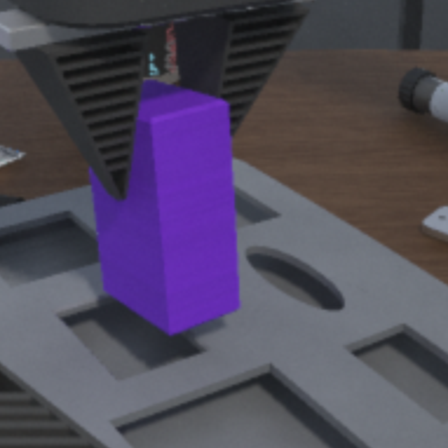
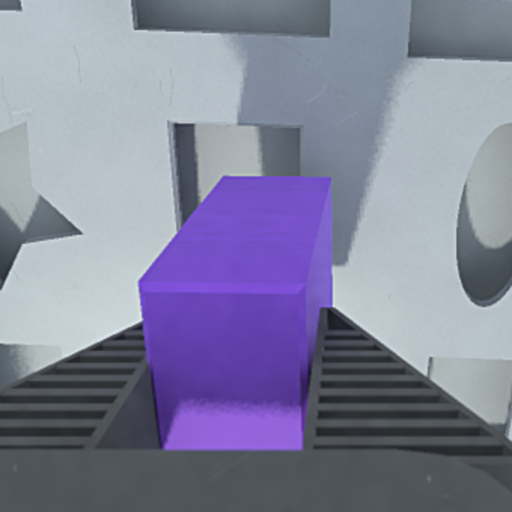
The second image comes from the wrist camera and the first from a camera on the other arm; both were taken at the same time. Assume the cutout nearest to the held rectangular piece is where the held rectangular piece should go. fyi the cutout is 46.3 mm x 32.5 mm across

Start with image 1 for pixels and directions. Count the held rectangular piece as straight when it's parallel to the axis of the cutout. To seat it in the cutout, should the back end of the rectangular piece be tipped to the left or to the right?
right
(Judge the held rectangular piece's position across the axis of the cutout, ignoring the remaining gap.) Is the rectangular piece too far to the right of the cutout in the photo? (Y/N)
Y
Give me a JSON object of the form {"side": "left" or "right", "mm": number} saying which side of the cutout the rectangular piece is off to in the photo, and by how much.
{"side": "right", "mm": 14}
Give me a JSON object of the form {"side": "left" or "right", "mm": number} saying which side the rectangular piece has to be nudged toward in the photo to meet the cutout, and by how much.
{"side": "left", "mm": 14}
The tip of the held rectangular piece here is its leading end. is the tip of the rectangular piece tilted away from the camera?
no
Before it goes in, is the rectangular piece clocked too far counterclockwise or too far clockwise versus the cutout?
counterclockwise
